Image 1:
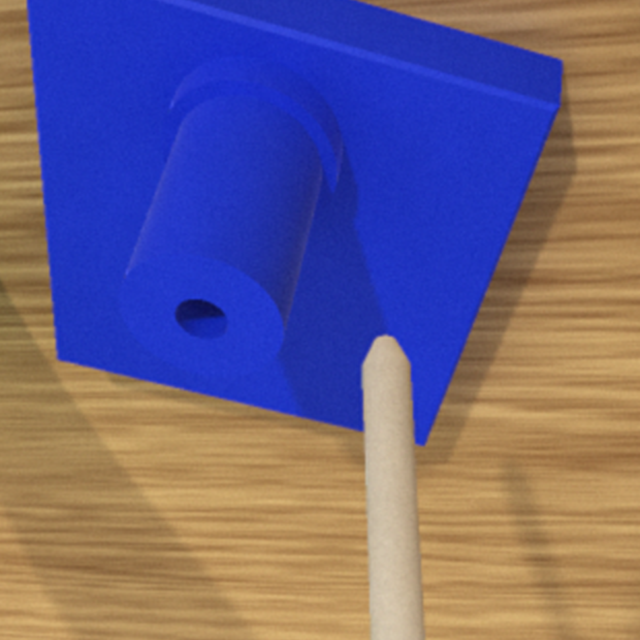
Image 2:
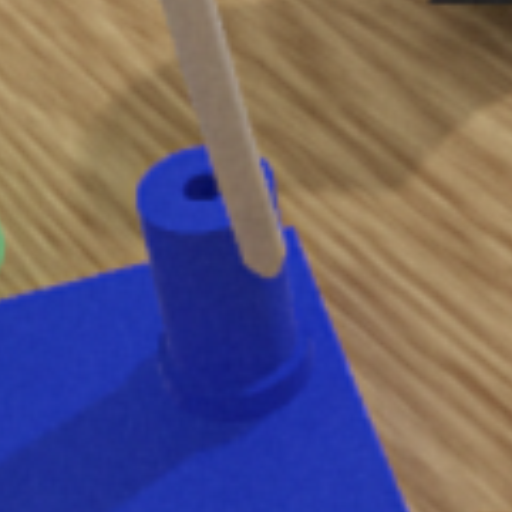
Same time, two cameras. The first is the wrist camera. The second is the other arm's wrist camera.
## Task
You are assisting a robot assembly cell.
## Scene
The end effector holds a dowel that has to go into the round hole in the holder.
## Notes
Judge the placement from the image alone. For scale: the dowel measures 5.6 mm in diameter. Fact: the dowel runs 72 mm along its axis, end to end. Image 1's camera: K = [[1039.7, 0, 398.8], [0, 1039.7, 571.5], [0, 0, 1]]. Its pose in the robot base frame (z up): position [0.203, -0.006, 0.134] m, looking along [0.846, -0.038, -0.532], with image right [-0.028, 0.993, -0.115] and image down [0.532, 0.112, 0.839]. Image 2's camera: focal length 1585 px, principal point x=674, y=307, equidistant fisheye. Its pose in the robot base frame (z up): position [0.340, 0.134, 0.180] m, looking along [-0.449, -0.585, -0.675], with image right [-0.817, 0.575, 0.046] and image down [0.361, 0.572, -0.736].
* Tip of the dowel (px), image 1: x=385, y=342
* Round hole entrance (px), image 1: x=201, y=319
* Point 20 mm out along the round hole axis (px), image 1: x=161, y=450
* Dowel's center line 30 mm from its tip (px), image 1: x=395, y=579
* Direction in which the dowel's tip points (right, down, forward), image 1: [-0.04, -0.92, 0.40]
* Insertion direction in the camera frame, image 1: [0.11, -0.84, 0.53]
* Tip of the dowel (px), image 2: x=269, y=269
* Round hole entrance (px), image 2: x=204, y=187
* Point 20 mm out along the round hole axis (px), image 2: x=183, y=66
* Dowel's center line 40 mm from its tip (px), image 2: x=202, y=51
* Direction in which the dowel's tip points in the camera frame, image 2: [-0.01, 0.57, 0.82]
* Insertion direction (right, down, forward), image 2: [-0.05, 0.74, 0.68]
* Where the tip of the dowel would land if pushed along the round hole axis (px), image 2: x=270, y=275
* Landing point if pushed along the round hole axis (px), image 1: x=386, y=336
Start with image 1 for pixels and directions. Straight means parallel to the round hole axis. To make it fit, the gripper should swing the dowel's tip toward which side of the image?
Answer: Right
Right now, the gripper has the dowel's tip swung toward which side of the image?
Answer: Left
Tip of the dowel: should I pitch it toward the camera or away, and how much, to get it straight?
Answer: Away, 6°
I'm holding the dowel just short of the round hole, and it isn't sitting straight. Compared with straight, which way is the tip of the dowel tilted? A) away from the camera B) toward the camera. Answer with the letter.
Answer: B
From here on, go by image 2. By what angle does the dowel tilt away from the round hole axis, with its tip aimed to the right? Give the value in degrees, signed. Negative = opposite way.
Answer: 6
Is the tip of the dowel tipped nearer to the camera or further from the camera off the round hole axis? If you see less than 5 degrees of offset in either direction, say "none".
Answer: Further
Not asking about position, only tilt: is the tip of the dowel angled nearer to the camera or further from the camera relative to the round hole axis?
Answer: Further
